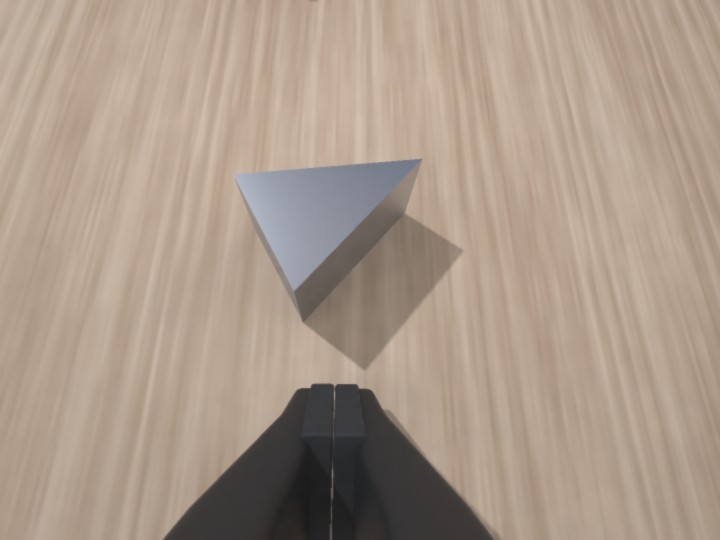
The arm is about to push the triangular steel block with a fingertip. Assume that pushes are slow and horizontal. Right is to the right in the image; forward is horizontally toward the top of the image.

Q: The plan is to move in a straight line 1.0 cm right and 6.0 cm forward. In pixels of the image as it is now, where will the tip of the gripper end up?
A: (366, 238)

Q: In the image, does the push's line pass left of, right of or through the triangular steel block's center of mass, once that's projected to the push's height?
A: Right of it

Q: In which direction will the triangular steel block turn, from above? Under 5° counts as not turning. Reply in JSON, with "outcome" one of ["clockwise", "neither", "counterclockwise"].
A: {"outcome": "counterclockwise"}
